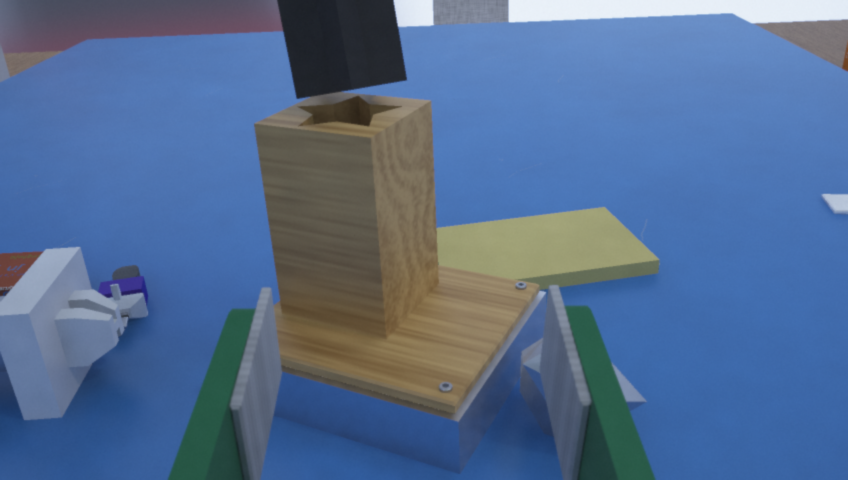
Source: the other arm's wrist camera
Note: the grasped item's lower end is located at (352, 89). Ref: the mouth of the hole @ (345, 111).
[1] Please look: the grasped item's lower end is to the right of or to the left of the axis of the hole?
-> Right

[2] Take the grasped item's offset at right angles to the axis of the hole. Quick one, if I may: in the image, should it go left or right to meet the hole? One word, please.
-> left

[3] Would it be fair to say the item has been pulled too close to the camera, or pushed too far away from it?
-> pushed

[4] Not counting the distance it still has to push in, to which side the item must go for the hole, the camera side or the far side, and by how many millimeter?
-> To the camera side, 5.6 mm.

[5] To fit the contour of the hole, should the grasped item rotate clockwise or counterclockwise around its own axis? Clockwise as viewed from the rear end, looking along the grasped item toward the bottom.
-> Counterclockwise

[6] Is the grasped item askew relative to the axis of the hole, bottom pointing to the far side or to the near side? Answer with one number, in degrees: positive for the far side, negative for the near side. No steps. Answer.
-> -14

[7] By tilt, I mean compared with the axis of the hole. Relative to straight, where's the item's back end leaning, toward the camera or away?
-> It's leaning away from the camera.
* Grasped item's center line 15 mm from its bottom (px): (343, 44)
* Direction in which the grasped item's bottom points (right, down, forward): [0.16, 0.96, 0.21]
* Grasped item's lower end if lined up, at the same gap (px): (343, 94)
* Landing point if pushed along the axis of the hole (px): (353, 106)
